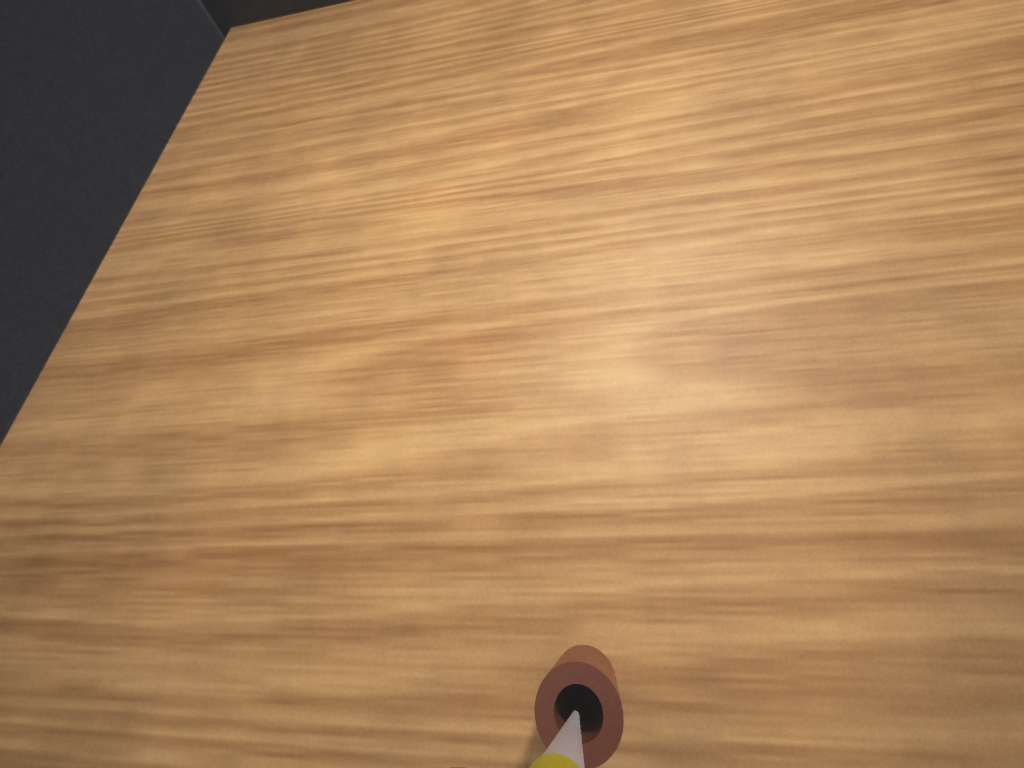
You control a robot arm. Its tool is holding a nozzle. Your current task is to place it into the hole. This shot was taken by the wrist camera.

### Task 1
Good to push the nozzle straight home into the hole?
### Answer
Yes. It's lined up and straight, so slide it straight in.
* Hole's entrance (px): [578, 713]
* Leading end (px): [575, 714]
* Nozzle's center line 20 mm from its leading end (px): [569, 739]
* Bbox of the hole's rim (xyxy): [554, 683, 603, 743]
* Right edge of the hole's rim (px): [603, 714]
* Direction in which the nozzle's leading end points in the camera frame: [0.17, 0.44, 0.88]
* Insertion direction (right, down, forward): [0.17, 0.44, 0.88]
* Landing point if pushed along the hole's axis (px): [576, 711]
